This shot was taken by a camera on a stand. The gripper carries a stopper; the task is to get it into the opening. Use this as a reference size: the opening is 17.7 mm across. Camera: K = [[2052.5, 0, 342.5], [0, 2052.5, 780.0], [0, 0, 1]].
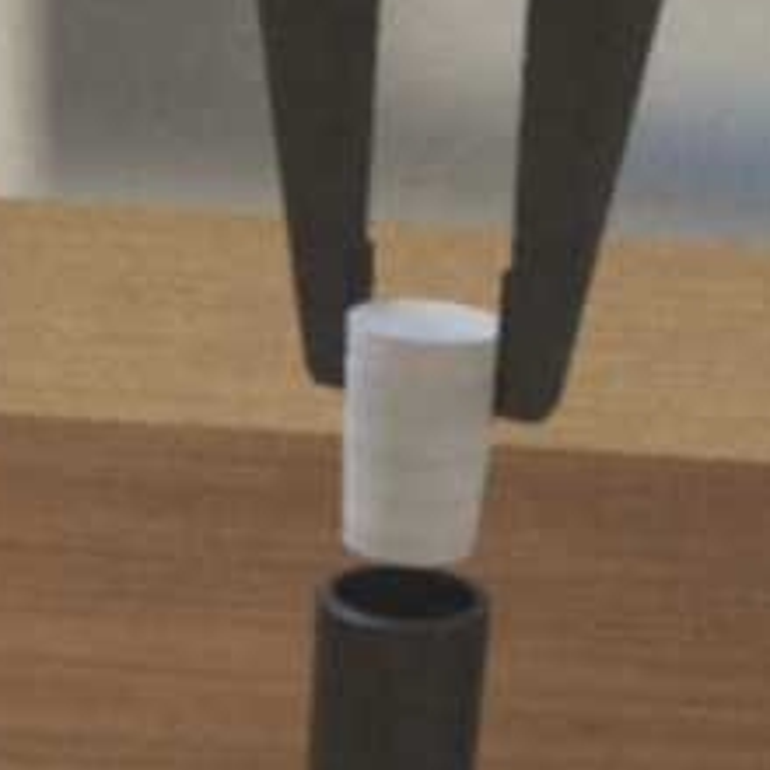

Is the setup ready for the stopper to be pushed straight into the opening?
Yes. It's lined up and straight, so guide it straight in.
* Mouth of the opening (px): (404, 592)
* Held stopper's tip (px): (408, 541)
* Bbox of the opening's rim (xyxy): [331, 566, 477, 621]
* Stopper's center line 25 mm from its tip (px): (426, 333)
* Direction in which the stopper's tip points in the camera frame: [-0.07, 0.89, 0.46]
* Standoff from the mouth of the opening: 6.4 mm
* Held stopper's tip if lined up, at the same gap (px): (408, 542)
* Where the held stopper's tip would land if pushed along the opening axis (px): (404, 591)
